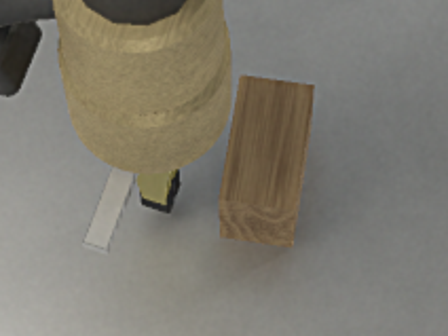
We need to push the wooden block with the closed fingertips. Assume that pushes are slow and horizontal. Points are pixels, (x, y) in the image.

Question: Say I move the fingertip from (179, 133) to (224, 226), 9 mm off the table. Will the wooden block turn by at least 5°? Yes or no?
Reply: Yes
